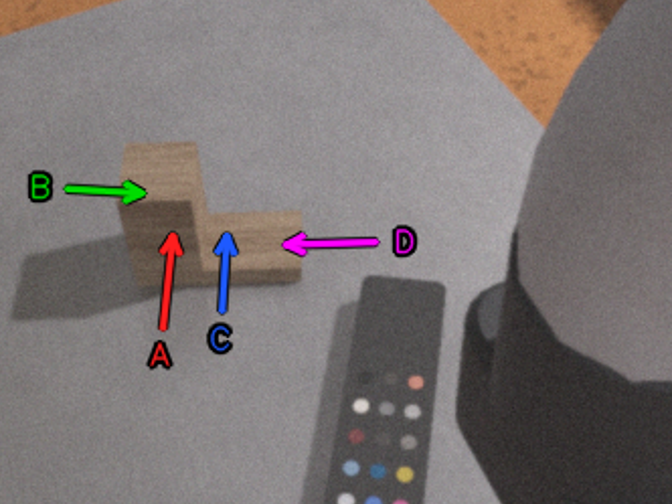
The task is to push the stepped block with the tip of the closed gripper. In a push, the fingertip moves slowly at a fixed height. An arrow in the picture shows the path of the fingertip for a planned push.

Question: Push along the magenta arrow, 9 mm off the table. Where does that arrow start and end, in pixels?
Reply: From [375, 242] to [286, 244]

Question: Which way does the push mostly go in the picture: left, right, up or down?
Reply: left

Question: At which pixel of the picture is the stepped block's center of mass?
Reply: [183, 221]

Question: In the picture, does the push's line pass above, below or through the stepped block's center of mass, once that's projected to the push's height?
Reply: Through it

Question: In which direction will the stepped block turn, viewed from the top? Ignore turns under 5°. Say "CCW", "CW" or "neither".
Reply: neither
